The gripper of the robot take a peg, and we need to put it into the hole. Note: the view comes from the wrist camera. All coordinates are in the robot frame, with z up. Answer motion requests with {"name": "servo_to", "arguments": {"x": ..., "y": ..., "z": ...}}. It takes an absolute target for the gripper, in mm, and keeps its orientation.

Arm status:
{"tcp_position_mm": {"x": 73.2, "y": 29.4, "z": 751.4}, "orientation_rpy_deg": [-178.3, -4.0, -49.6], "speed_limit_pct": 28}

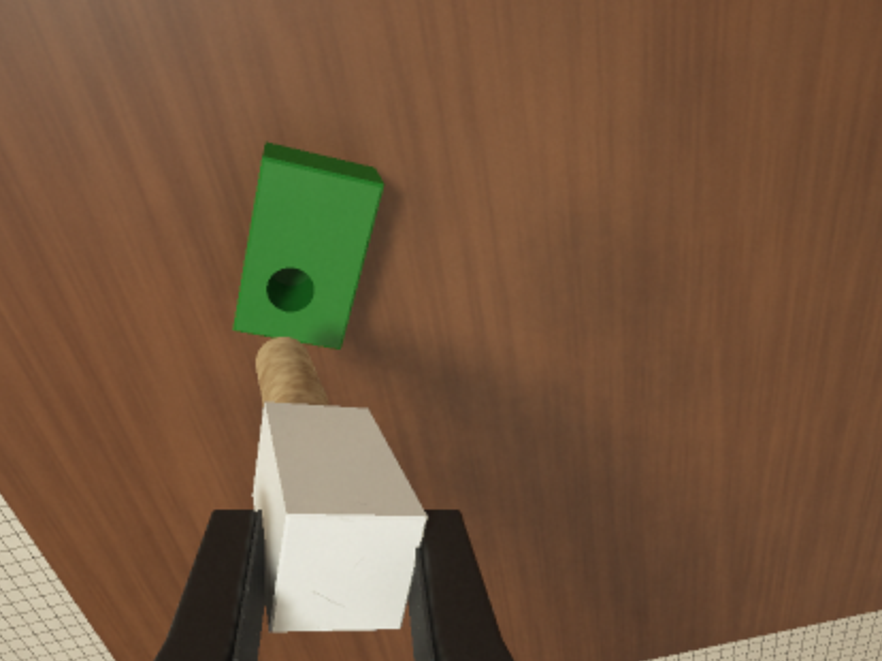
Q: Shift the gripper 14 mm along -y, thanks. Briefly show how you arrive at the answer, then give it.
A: Now at {"x": 73.2, "y": 29.4, "z": 751.4}
Move by {"x": 0.0, "y": -14.0, "z": 0.0}
x: 73.2 + 0.0 = 73.2
y: 29.4 - 14.0 = 15.4
z: 751.4 + 0.0 = 751.4
Answer: {"name": "servo_to", "arguments": {"x": 73.2, "y": 15.4, "z": 751.4}}
